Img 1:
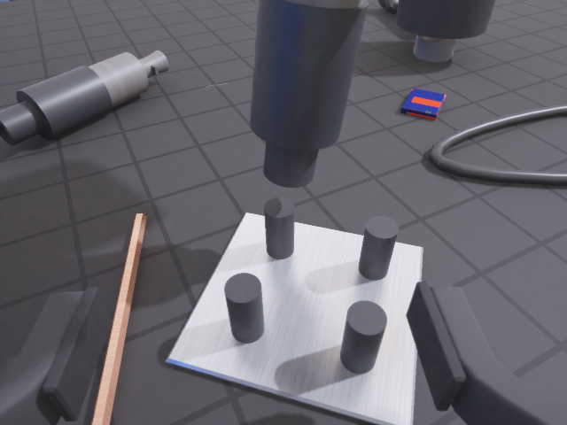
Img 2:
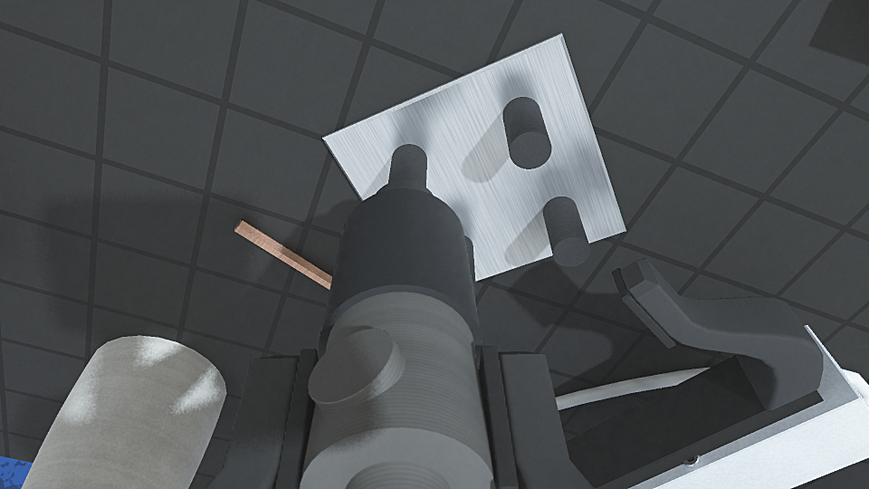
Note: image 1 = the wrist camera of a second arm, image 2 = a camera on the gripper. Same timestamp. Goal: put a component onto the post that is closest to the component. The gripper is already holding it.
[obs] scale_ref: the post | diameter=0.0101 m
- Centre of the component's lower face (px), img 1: (288, 173)

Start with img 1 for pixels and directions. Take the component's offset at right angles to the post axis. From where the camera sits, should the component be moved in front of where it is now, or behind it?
in front

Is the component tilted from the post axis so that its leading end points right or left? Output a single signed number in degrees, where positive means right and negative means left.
-7
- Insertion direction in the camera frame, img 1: [0.01, 0.74, 0.68]

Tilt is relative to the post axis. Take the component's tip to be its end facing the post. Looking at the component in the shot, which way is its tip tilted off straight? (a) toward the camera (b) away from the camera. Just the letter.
a

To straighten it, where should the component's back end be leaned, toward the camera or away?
It should be leaned toward the camera.
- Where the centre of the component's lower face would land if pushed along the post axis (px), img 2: (406, 185)
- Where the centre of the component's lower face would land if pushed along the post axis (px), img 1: (288, 201)
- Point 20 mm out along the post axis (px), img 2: (401, 247)
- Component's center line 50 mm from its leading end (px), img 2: (401, 351)
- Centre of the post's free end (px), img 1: (279, 207)
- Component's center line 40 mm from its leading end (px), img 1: (307, 41)
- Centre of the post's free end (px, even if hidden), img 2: (405, 199)
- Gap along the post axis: 11.5 mm
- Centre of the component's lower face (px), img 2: (404, 210)
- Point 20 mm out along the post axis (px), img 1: (278, 156)

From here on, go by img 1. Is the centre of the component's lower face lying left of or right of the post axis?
Right
